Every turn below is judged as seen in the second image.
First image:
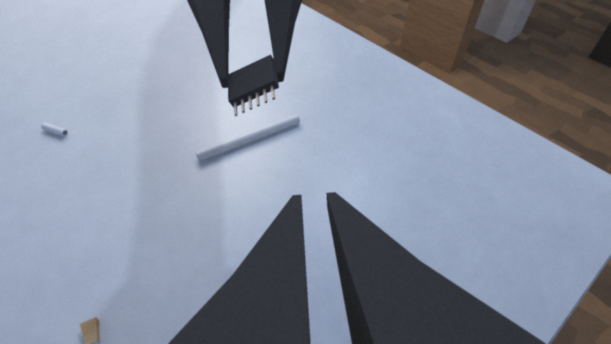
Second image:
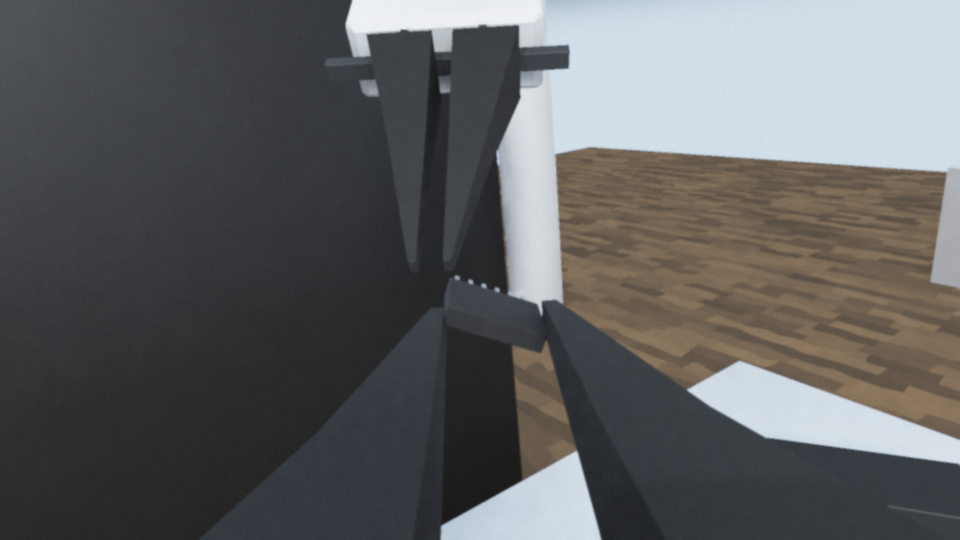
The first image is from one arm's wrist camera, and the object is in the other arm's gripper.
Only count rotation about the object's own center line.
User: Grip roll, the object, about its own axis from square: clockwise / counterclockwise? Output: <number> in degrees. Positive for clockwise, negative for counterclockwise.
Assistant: +21.7
